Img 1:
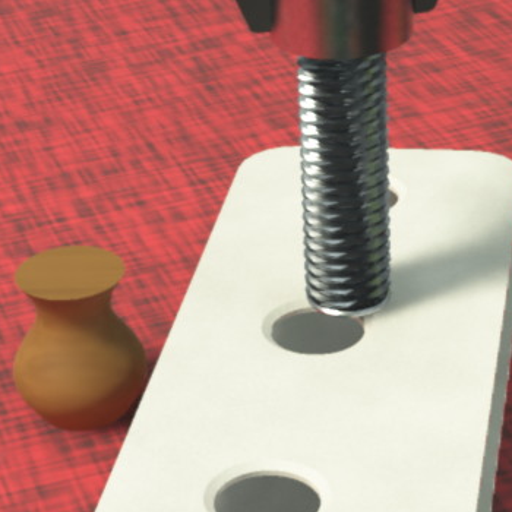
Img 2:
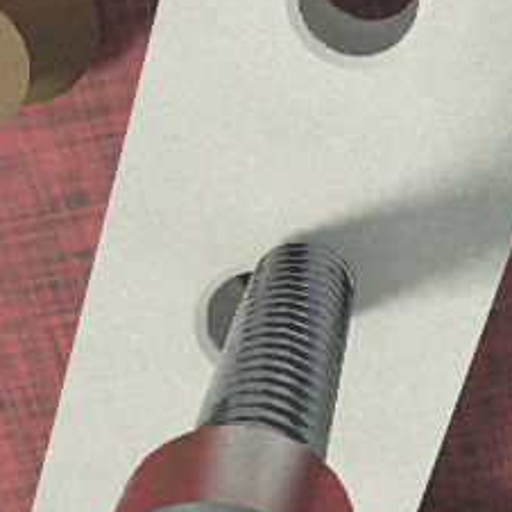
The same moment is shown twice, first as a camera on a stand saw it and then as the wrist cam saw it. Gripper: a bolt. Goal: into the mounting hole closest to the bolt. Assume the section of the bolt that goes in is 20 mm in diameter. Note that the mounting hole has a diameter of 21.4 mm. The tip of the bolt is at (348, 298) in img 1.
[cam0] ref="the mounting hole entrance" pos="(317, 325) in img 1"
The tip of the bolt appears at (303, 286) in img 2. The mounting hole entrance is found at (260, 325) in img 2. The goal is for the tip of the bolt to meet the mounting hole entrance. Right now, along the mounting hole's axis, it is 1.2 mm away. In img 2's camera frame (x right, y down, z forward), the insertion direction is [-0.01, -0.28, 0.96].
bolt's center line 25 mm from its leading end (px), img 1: (345, 201)
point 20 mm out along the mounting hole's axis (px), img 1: (313, 248)
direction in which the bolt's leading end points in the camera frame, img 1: [0.09, 0.89, 0.44]
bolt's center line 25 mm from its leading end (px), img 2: (283, 358)
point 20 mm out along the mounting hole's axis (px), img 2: (239, 383)
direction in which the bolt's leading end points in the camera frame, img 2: [-0.02, -0.28, 0.96]
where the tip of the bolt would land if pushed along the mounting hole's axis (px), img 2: (304, 283)
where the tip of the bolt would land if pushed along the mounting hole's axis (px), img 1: (348, 302)

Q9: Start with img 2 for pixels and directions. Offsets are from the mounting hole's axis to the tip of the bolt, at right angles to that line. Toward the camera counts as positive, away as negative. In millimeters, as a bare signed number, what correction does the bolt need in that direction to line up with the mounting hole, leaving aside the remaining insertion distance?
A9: -11.1

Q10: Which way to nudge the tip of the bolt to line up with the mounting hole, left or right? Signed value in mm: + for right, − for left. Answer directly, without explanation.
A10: -5.4

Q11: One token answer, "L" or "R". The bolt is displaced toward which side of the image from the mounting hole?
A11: R

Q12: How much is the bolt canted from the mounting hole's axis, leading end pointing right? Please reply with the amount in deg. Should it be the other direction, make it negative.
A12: -1
